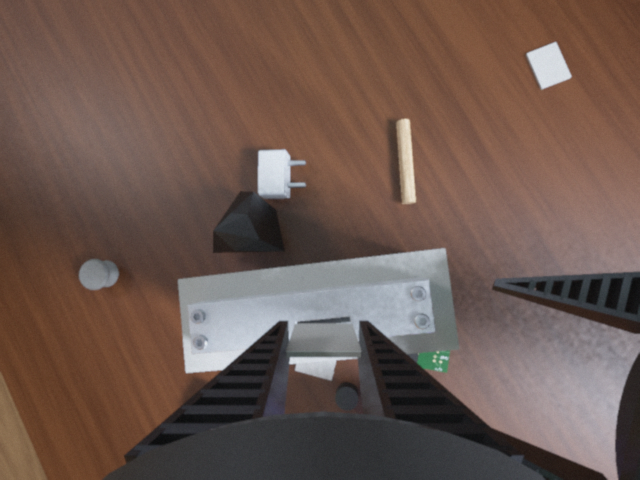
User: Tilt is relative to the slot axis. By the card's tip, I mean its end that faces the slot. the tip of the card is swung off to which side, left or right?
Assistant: left
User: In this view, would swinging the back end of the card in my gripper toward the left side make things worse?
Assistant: No
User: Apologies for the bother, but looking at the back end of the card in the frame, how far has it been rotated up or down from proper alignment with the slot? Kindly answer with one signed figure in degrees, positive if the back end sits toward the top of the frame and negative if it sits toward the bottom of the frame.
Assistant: -4.5°
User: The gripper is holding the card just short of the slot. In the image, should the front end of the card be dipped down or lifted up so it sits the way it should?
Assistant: down
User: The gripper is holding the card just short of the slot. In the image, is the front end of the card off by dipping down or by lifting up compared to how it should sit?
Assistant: up
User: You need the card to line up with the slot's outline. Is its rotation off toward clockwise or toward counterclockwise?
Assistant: It's off toward clockwise.
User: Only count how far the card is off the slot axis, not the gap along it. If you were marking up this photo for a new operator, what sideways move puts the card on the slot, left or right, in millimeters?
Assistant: Left, 1 mm
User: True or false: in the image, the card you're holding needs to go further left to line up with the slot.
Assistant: True
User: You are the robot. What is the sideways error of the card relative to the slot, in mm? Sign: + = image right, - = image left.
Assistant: +1 mm
